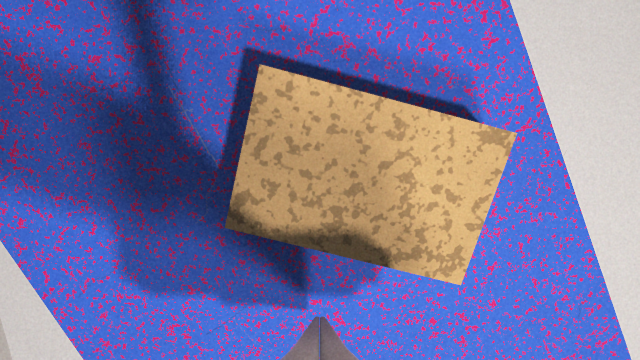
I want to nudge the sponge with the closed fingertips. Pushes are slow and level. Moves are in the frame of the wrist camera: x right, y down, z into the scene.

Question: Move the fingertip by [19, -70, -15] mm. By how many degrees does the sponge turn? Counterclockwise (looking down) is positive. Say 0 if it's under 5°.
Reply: 0

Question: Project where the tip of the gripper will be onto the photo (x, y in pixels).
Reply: [369, 167]

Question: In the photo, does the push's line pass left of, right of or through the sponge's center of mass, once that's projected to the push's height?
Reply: Through it
